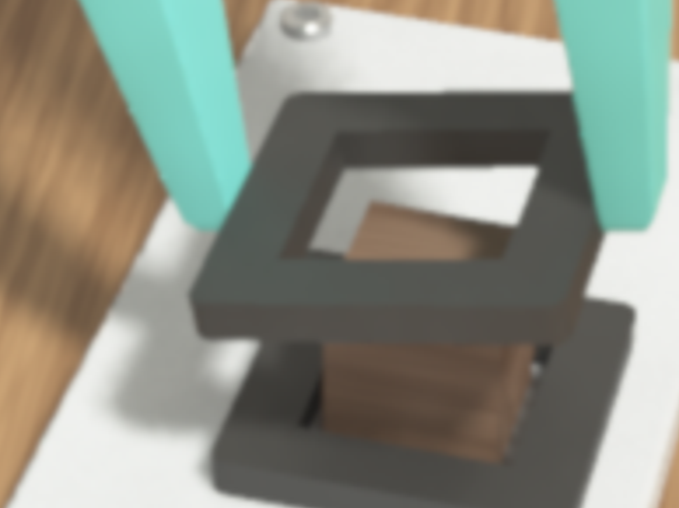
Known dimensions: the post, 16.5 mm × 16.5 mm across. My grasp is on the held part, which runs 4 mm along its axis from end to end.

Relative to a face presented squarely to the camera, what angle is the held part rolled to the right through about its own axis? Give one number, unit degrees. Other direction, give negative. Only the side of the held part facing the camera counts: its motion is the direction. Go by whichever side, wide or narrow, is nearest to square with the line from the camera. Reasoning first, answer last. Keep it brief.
Across its lower end, its midline runs from (246, 231) to (608, 233)
Square to the camera, that would run from (238, 268) to (610, 196)
So it's rolled about 20° to the left
So: -20
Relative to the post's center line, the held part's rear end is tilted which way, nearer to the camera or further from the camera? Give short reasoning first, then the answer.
If it were straight, the held part would be seen about 54° from end-on
It's seen about 57° from end-on
Its rear end leans 57 - 54 = 3° further from the camera, so its lower end points nearer to the camera
So: further
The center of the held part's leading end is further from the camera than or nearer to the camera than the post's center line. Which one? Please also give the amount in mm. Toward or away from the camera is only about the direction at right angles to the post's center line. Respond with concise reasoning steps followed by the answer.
Lower end at (424, 232), post at (434, 265)
Gap along the axis ≈ 7.0 mm
Pushed straight on, it lands at (422, 294)
Its miss has a component of 30.0 px nearer to the camera
Scale that way ≈ 6.62 px/mm
Offset = 30.0 / 6.62 = 4.5 mm
So: 4.5 mm nearer
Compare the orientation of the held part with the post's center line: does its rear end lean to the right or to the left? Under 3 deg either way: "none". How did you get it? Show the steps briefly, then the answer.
Lower end at (424, 232)
10 mm back along its center line: (406, 138)
If it were straight, that would be at (428, 140)
The difference has a component of 22.0 px to the left
At about 11.38 px/mm, that's 22.0 / 11.38 = 1.9 mm
Its rear end leans asin(1.9 / 10) = 11° that way, so its lower end points to the right
So: left
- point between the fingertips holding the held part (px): (424, 214)
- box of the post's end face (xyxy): [325, 199, 541, 333]
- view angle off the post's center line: 53 deg
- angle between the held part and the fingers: 0 deg
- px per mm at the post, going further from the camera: 6.5
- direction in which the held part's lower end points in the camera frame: [0.16, 0.80, 0.57]
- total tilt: 11 deg
